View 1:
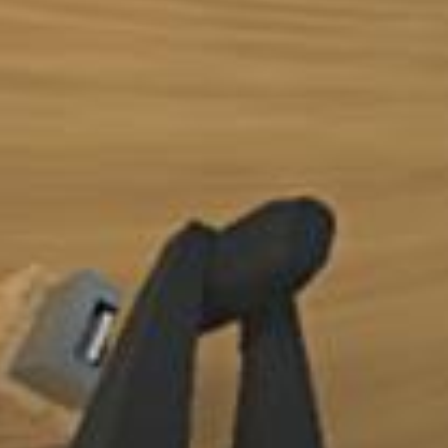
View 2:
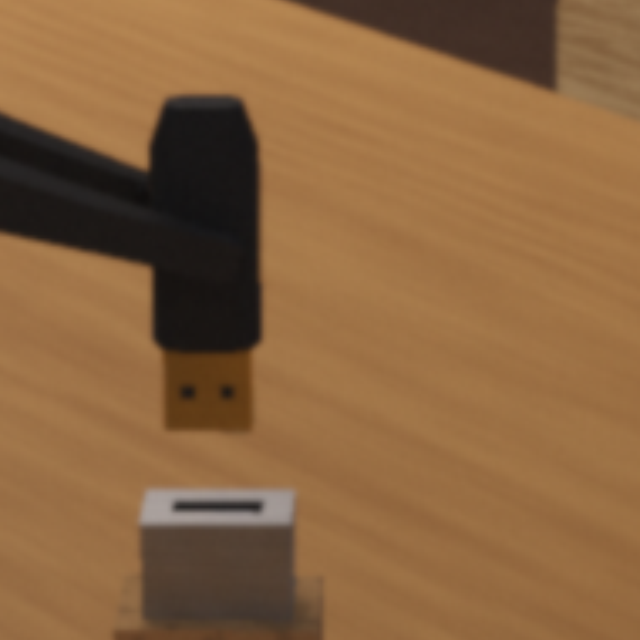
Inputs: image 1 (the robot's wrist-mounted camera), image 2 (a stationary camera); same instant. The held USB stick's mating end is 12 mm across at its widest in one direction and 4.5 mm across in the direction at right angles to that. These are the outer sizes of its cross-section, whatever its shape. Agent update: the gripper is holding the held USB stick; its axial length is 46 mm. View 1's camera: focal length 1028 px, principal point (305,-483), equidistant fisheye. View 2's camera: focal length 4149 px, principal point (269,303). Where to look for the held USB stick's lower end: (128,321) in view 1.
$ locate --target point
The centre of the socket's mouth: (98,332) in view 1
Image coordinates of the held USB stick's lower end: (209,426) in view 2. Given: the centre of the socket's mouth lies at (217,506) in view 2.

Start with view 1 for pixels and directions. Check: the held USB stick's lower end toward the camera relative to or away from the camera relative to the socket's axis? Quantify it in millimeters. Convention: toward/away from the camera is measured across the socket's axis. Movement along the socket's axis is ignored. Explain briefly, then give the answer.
View 1: tip at (128,321), socket at (98,332)
View 2: tip at (209,426), socket at (217,506)
Let g be the gap along the axis, d the offset away from view 1's camera, and s the offset downward in view 1
s ≈ 0.2 mm
In view 1 it looks 5.0 mm out along the axis: 0.53 g + 0.85 d = 5.0
In view 2 it looks 10.8 mm out along the axis: 0.94 g - 0.23 d - 0.27 s = 10.8
Solving: g = 11.3 mm, d = -1.1 mm
=> Toward, 1.1 mm

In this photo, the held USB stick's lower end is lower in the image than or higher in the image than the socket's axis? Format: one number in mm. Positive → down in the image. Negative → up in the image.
0.2

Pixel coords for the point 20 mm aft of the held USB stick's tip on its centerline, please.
(199,288)

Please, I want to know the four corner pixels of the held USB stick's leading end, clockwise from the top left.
(128,285), (152,299), (128,357), (103,344)

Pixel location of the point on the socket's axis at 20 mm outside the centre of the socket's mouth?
(162,304)

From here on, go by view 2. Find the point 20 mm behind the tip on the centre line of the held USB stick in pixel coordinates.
(206,286)

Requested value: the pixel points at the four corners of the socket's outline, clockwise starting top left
(173,499), (264,500), (262,513), (171,512)

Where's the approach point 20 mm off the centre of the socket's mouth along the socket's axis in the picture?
(215,367)

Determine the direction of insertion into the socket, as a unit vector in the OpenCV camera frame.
[0.01, 0.95, 0.31]

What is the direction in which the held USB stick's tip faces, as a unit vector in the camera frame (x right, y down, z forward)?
[0.01, 0.95, 0.31]

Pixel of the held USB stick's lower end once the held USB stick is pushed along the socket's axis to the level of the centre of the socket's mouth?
(210,504)

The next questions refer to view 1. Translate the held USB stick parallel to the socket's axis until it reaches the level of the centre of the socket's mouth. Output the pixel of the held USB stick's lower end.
(93,336)
